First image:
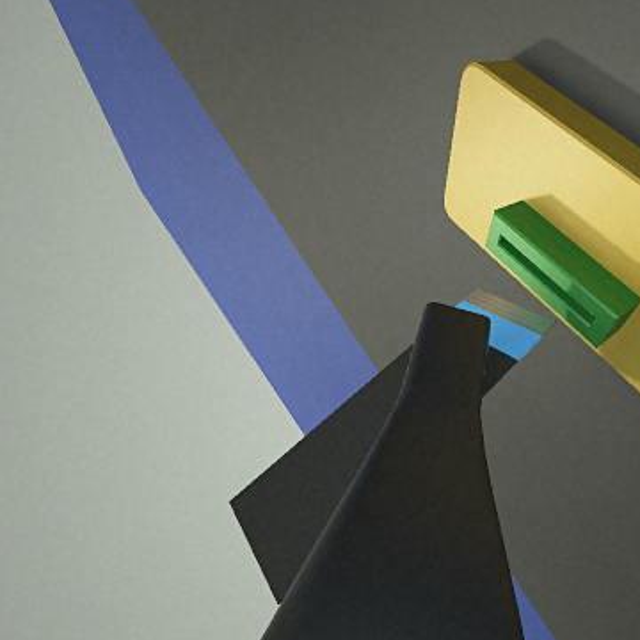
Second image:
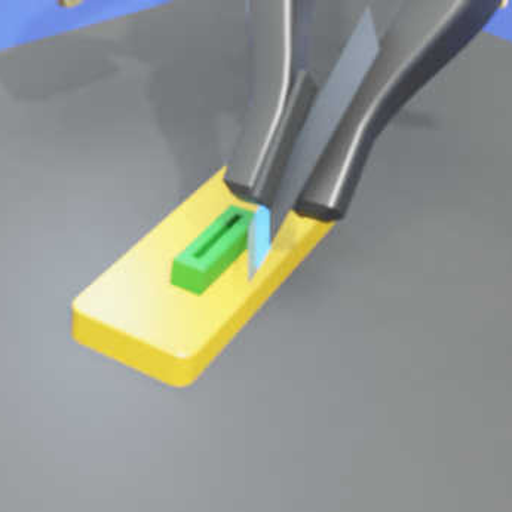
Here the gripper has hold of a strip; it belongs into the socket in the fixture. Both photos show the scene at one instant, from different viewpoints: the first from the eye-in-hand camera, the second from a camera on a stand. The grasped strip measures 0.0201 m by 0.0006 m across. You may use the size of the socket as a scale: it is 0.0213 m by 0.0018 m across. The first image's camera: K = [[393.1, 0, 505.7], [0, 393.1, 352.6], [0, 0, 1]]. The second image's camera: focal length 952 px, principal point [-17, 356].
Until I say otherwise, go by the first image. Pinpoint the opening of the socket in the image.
[543, 279]
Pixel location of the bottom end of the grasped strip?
[513, 304]
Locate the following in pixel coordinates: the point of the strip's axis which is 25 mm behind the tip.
[411, 398]
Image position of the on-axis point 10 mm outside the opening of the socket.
[500, 303]
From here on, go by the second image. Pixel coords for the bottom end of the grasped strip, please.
[249, 254]
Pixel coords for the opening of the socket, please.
[218, 234]
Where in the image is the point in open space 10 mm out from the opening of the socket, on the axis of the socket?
[224, 196]
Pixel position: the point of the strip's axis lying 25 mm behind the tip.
[302, 158]
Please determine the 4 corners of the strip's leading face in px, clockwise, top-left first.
[248, 228], [250, 229], [250, 281], [247, 280]
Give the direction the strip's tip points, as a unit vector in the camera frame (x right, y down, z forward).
[-0.23, 0.69, 0.69]
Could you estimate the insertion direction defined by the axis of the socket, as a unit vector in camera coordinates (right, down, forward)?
[0.03, 0.75, 0.66]
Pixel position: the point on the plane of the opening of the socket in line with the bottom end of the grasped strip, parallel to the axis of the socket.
[249, 255]
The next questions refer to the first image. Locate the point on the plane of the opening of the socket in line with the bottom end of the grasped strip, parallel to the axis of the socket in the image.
[514, 303]
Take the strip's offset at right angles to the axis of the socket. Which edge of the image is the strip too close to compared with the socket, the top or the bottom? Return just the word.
bottom
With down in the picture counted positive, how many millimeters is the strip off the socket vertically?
1.2 mm
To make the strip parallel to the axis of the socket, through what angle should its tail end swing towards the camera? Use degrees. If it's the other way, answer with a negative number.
10
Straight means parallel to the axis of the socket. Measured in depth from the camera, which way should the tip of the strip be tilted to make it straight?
Away from the camera
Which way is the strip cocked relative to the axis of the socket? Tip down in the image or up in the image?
up
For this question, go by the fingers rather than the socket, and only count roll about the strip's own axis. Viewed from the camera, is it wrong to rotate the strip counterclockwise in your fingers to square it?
Yes
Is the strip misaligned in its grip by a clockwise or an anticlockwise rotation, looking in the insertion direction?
Anticlockwise
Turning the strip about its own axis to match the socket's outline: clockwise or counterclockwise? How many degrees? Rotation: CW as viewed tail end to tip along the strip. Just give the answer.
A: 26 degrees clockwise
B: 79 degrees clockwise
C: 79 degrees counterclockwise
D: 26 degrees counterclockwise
A
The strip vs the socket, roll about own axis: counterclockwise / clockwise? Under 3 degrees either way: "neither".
counterclockwise
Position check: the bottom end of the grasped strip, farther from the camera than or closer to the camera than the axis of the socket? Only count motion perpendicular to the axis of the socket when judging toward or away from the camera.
farther
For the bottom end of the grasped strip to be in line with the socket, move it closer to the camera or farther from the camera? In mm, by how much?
9.6 mm closer
